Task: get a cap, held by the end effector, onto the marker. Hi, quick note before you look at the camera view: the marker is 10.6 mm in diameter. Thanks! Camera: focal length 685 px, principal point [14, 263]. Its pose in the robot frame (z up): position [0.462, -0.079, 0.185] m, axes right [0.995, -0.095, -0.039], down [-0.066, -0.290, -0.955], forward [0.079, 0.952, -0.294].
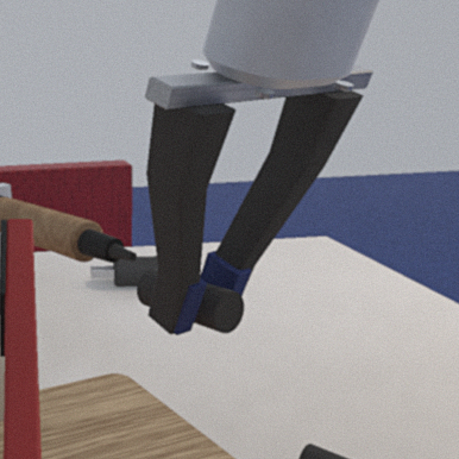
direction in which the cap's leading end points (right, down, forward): [-0.54, -0.20, 0.82]
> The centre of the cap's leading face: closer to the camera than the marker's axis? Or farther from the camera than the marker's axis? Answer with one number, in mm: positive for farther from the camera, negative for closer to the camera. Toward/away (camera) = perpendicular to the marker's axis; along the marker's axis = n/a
10.8
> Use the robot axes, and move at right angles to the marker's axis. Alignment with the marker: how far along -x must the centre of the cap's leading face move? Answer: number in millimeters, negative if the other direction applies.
5.5
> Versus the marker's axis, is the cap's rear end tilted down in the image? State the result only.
no
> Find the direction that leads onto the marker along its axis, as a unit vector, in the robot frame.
[-0.46, 0.89, 0.00]
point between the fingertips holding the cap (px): [191, 314]
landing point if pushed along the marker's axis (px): [145, 285]
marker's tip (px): [133, 256]
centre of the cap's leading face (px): [150, 287]
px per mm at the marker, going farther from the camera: 2.0
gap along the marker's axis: 2.6 mm
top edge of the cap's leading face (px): [156, 268]
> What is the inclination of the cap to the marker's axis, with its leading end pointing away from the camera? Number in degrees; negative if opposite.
1
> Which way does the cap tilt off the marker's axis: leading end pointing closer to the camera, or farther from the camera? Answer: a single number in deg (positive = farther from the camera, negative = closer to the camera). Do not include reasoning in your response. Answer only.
1
